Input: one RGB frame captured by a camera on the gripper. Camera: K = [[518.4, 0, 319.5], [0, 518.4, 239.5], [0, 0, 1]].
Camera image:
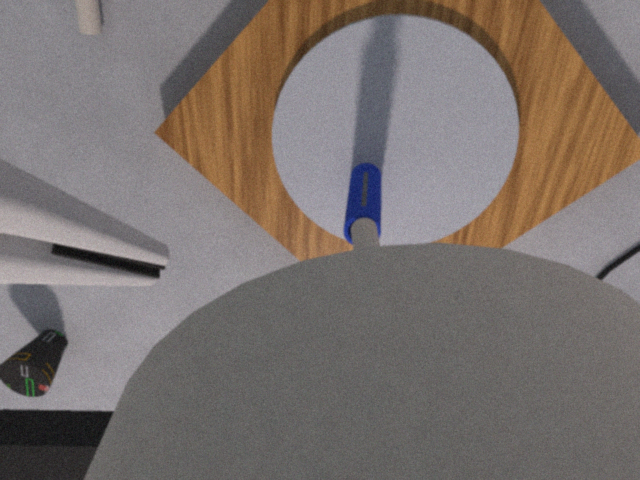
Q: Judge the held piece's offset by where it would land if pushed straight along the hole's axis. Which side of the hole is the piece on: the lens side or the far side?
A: the lens side

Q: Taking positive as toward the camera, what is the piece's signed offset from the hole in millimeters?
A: +2 mm

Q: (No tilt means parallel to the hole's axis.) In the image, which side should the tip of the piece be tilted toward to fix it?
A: Right

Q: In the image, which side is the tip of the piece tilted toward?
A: Left

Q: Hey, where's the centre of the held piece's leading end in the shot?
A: (363,229)

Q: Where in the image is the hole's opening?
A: (362,231)

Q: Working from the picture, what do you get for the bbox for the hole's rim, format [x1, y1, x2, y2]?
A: [347, 219, 376, 243]

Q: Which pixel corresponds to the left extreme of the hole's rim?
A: (347,230)

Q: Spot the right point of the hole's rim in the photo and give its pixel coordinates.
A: (376,232)

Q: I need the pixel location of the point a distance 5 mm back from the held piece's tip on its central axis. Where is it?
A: (365,238)

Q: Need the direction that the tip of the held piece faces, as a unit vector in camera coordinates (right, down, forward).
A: [0.01, -0.50, 0.87]

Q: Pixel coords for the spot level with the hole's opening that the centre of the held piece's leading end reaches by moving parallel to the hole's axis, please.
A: (364,224)

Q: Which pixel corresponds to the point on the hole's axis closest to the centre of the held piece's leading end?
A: (361,237)
